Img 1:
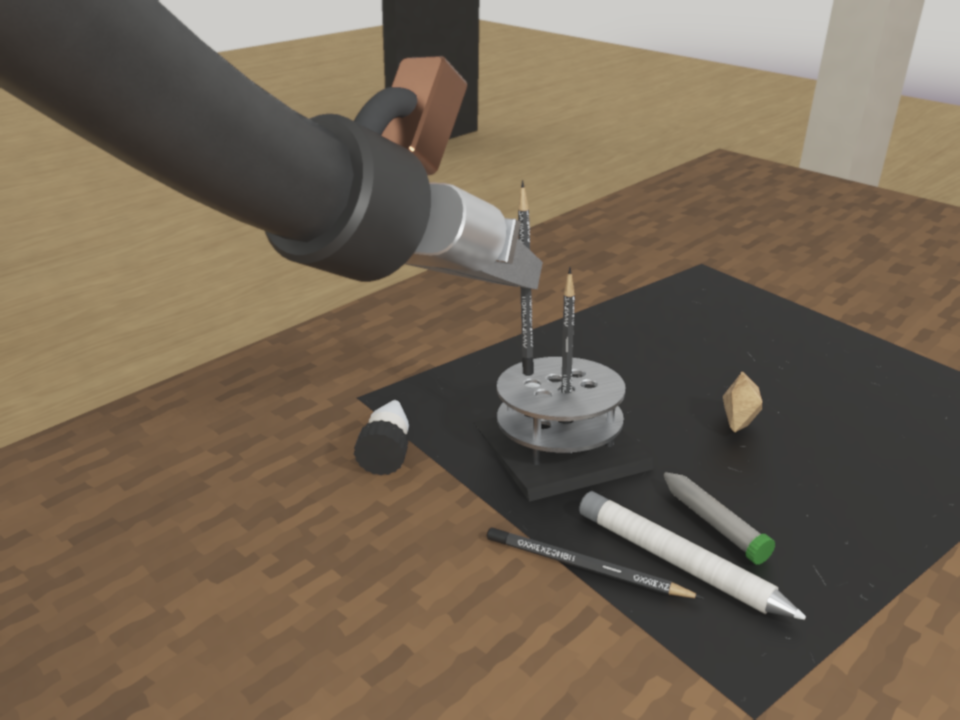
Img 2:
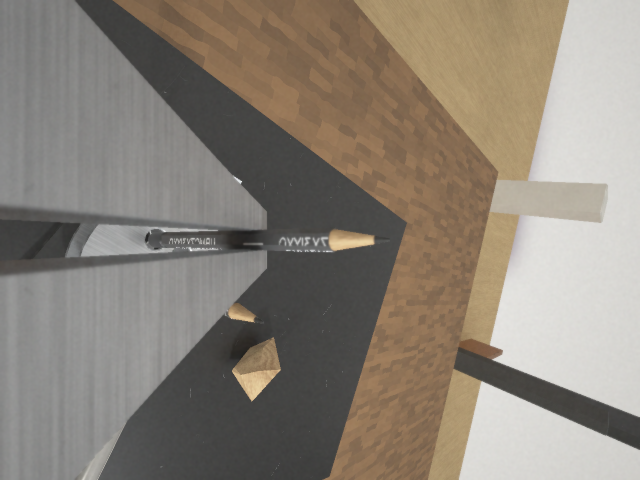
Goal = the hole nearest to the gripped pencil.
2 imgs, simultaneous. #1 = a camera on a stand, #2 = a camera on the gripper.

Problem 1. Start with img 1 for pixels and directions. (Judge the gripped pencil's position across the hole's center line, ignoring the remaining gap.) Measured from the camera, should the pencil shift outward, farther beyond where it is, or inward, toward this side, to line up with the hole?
Outward
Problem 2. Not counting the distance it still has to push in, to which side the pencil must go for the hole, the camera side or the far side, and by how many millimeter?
To the far side, 3.2 mm.
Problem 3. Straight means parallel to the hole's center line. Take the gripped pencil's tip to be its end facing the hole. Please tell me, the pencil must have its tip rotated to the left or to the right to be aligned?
To the left.
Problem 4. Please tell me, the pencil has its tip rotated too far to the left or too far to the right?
Too far to the right.
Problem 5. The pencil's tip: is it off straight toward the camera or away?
Toward, by 7°.
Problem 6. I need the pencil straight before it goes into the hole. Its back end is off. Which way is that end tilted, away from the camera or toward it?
Away from the camera.
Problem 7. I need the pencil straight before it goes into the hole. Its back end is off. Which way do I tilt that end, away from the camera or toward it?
Toward the camera.
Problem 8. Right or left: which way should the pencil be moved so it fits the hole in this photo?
right
